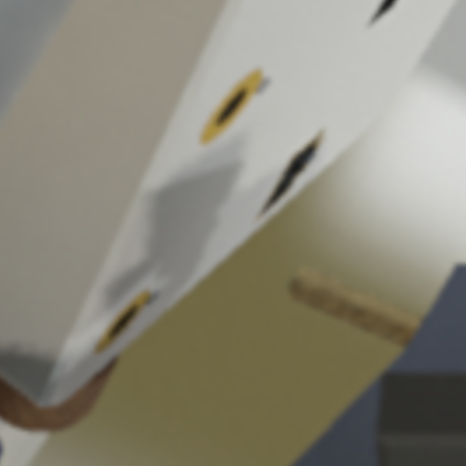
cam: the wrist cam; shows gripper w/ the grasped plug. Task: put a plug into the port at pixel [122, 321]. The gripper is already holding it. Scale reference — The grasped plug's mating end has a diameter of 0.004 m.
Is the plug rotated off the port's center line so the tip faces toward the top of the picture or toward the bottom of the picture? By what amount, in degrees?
down, 11.4°
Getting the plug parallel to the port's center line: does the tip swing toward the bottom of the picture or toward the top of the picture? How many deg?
up, 11.4°
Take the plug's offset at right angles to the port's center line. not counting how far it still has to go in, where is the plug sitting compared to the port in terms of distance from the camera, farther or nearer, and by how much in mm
farther, 3 mm
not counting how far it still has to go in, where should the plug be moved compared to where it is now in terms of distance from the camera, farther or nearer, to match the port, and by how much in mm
nearer, 3 mm
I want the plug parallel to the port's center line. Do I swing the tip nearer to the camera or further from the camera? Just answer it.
nearer
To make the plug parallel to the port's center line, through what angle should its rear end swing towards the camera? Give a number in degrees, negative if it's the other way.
-22.7
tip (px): (296, 281)
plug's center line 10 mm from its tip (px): (368, 312)
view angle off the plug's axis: 62.2°
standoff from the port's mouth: 12 mm
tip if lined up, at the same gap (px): (207, 386)
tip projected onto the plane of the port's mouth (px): (214, 219)
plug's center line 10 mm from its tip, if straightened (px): (364, 333)
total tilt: 25.2°
